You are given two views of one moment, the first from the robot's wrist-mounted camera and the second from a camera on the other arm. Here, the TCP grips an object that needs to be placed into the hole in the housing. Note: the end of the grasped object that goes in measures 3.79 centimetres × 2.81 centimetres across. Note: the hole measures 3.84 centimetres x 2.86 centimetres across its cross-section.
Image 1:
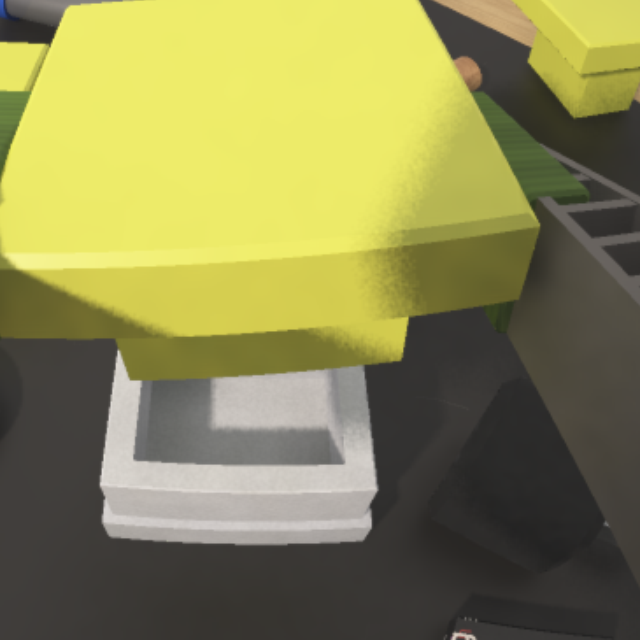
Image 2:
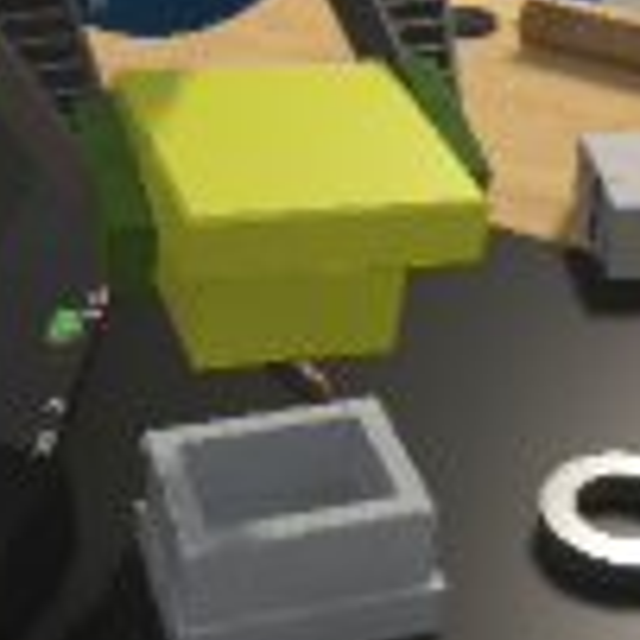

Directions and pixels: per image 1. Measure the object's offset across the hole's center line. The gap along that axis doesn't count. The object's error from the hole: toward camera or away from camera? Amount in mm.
Toward camera, 0.8 mm.
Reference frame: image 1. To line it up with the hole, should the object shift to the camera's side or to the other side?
the other side
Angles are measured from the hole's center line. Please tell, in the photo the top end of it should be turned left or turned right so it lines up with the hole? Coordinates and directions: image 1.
right
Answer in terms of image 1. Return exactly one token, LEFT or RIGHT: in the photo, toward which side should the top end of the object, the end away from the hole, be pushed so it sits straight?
RIGHT
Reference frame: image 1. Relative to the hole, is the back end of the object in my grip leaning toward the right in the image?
No
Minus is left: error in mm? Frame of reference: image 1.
2.5 mm
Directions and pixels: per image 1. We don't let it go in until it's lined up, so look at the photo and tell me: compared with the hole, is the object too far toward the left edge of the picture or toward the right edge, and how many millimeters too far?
Toward the right edge, 2.5 mm
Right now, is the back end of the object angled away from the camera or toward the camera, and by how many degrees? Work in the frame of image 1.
Away from the camera, 3 degrees
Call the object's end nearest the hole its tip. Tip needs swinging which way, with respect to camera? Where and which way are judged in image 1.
Away from the camera.
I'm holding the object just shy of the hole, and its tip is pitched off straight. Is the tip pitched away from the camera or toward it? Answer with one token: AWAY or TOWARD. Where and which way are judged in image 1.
TOWARD
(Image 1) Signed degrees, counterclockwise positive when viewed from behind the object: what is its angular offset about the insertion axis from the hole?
+2
